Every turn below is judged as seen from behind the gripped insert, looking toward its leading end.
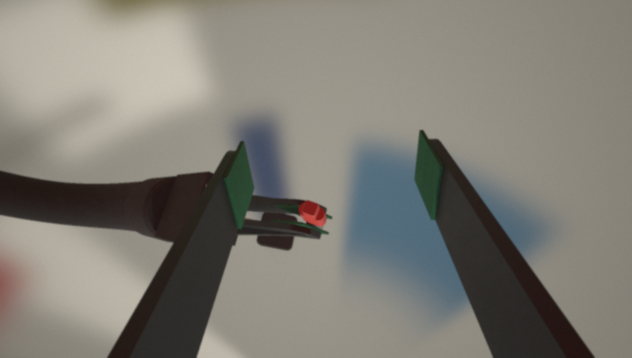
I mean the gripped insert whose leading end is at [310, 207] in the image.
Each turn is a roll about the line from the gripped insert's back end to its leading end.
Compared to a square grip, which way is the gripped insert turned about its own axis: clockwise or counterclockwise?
counterclockwise
